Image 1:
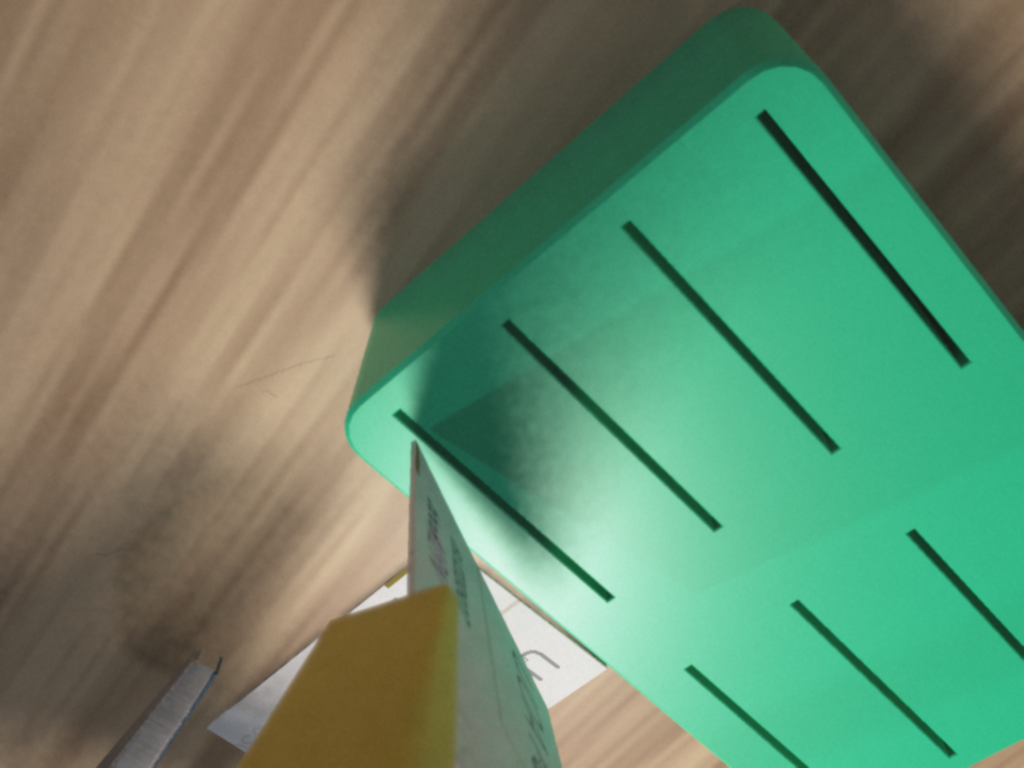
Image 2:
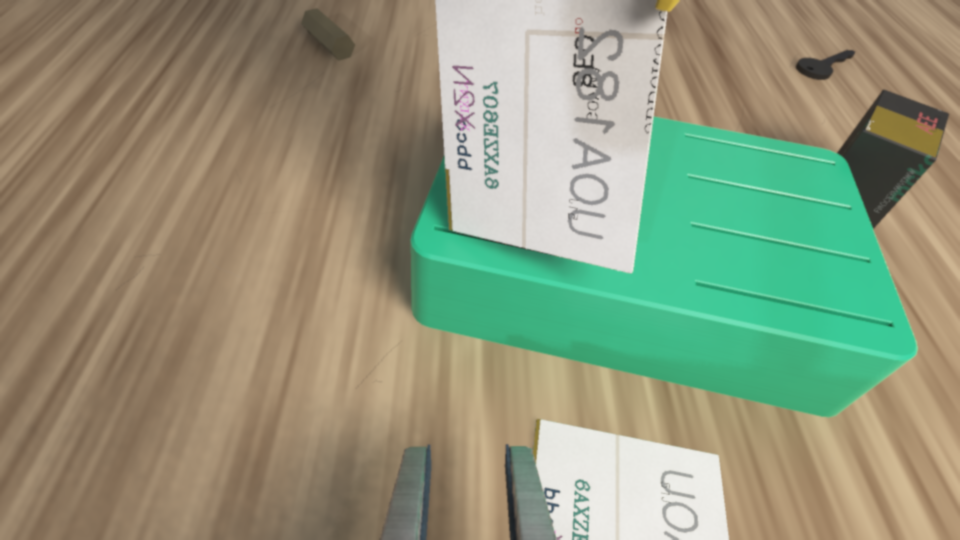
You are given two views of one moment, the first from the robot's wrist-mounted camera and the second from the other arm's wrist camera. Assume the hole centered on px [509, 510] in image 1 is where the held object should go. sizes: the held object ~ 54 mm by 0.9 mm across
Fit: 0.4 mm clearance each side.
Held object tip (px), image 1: (481, 578)
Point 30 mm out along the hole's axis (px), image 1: (504, 632)
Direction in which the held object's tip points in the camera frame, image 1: [-0.09, -0.19, 0.98]
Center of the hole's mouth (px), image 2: (523, 246)
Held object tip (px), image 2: (533, 249)
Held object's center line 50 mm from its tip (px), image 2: (538, 53)
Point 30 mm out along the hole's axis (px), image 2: (541, 165)
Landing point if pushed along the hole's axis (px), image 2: (528, 270)
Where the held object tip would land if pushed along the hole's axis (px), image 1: (483, 546)

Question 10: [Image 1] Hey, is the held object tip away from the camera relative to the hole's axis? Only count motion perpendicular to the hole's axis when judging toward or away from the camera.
Yes

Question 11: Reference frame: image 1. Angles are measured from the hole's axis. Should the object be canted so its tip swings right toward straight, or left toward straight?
Right

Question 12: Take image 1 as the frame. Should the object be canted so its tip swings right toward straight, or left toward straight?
Right

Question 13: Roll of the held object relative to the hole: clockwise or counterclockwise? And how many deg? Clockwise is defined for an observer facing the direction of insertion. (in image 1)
Clockwise, 19°

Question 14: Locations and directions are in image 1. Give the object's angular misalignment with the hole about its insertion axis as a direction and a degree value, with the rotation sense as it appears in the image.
clockwise 19 deg

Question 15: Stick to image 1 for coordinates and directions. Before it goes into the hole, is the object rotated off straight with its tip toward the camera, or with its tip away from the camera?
It's rotated with its tip away from the camera.

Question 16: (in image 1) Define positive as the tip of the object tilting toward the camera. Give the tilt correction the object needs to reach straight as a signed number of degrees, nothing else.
20

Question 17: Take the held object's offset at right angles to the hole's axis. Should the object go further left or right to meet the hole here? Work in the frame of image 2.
left

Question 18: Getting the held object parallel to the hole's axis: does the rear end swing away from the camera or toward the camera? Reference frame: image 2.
Toward

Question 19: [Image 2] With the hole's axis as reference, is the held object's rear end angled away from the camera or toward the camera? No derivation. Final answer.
Away
